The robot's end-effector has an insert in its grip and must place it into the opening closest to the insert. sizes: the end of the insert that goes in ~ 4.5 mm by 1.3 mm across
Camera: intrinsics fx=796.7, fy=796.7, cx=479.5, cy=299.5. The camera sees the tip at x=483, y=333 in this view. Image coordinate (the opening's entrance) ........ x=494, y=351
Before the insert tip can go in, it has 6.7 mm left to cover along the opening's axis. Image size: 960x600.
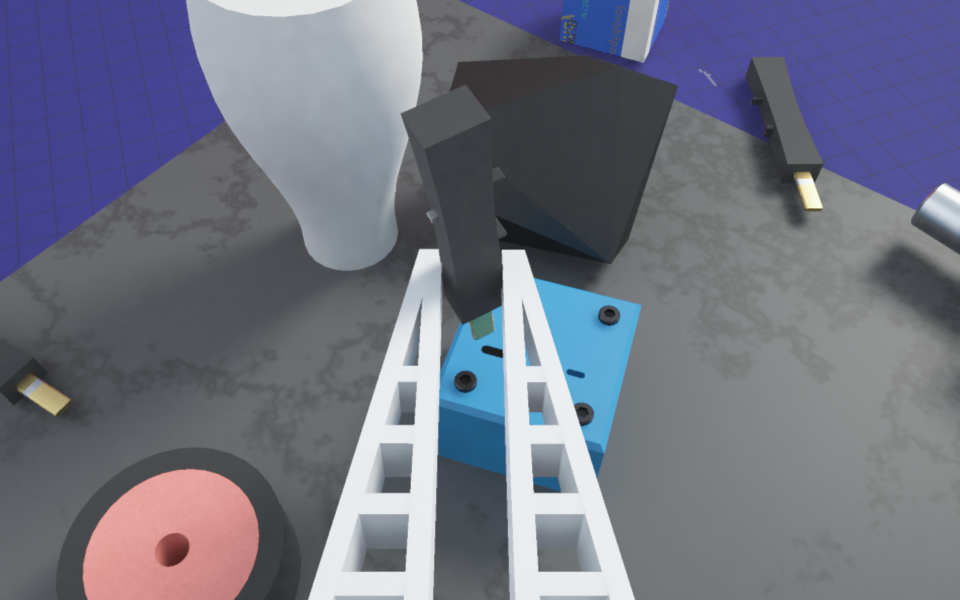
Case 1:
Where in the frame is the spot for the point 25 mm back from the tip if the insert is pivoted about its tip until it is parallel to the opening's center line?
x=483, y=245
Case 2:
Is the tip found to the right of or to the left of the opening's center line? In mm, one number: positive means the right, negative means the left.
-2.0
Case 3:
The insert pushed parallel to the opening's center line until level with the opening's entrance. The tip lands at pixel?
x=483, y=353
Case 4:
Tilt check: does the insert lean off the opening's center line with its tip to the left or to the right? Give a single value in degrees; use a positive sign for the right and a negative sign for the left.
+5
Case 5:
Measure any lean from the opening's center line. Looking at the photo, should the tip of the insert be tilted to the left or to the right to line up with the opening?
To the left.
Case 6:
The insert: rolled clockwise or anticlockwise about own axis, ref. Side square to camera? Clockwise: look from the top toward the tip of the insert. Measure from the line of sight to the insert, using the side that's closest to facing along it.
anticlockwise
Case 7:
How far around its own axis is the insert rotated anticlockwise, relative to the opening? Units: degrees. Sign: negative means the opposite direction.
+45
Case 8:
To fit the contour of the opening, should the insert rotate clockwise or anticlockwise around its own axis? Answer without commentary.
clockwise
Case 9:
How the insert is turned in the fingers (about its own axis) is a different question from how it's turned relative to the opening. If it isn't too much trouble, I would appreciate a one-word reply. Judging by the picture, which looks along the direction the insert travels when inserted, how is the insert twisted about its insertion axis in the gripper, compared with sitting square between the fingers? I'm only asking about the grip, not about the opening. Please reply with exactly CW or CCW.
CCW
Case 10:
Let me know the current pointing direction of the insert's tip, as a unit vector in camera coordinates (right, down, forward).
[0.09, 0.52, 0.85]
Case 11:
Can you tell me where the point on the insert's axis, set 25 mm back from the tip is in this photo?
x=469, y=255
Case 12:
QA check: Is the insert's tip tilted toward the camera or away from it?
The tip is tilted 4° away from the camera.
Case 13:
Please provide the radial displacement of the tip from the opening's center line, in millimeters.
2.0
